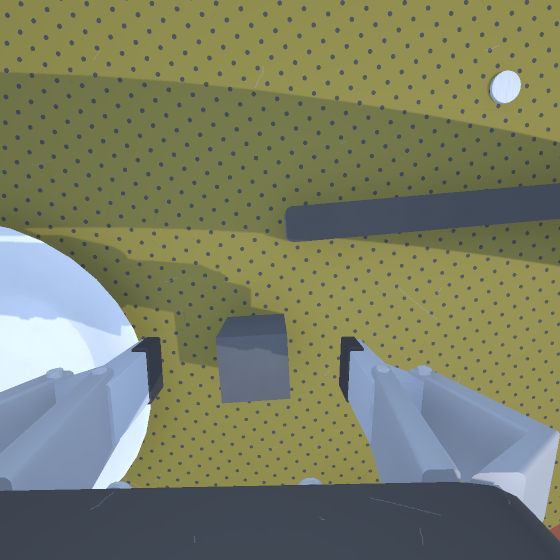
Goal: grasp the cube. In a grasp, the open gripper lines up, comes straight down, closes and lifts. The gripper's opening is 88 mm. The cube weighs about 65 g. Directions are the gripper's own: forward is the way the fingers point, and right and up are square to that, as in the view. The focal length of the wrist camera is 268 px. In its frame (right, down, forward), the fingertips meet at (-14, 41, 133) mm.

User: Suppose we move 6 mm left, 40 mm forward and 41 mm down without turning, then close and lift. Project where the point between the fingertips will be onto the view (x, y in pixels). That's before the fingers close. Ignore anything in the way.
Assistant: (248, 392)

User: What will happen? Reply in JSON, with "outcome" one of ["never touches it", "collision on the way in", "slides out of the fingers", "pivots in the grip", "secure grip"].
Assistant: {"outcome": "secure grip"}

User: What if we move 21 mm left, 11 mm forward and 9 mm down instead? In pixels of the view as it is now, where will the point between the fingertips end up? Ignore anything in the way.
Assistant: (215, 368)

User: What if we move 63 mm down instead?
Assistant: (252, 473)
